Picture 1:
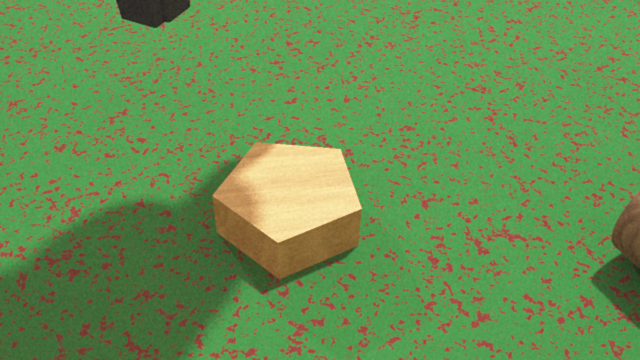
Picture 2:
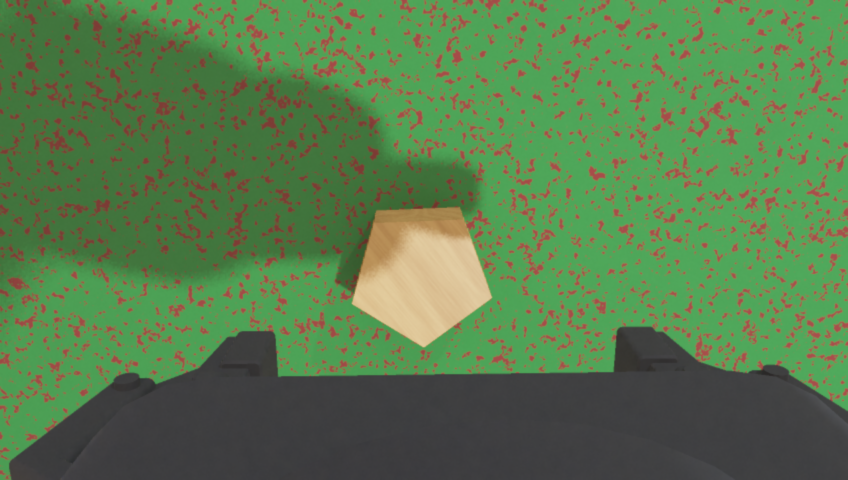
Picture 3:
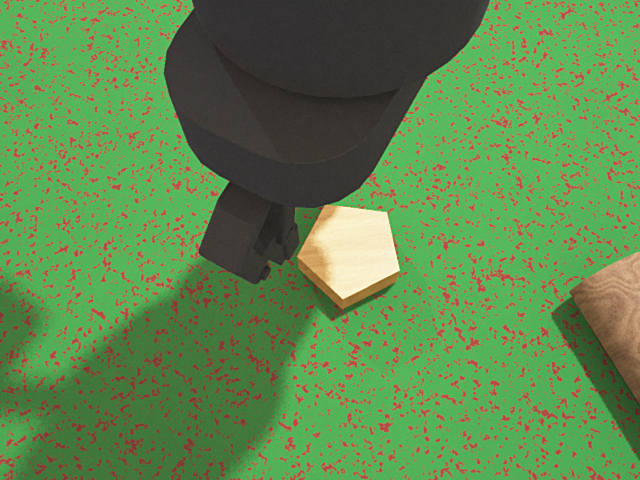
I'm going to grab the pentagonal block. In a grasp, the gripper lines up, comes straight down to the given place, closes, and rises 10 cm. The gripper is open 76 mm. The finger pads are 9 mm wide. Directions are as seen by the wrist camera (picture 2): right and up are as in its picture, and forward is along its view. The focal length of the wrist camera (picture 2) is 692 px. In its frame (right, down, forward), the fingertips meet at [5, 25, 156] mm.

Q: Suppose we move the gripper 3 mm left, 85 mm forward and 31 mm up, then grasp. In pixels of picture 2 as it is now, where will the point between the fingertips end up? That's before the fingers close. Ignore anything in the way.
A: [429, 225]

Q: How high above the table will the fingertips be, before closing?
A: 6 mm

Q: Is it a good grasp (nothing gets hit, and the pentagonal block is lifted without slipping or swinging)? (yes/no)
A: yes
